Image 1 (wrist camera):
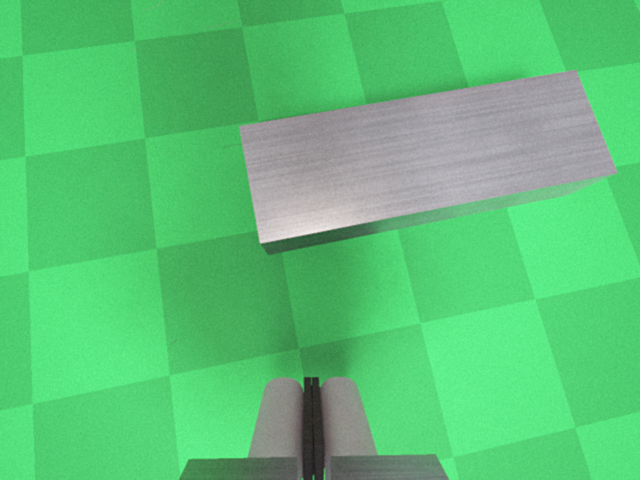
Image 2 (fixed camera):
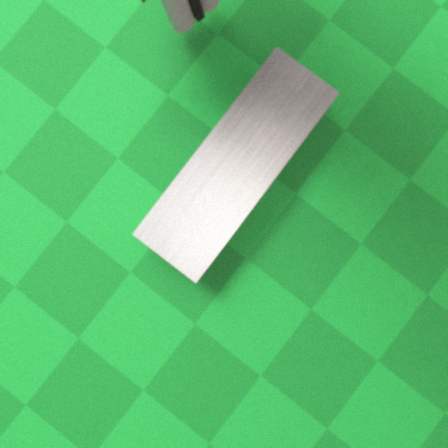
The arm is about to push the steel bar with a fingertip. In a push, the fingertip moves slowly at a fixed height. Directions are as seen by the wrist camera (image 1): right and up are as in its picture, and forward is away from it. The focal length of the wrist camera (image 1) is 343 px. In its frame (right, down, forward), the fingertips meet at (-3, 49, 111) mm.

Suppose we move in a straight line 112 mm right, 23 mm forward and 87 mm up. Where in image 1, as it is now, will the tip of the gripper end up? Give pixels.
(598, 145)

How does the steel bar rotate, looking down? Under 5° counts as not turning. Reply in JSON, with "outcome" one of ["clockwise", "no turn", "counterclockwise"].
{"outcome": "counterclockwise"}

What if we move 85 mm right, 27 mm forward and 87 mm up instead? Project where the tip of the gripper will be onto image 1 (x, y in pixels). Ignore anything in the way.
(524, 146)

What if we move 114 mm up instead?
(311, 43)

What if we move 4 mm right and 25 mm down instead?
(323, 469)
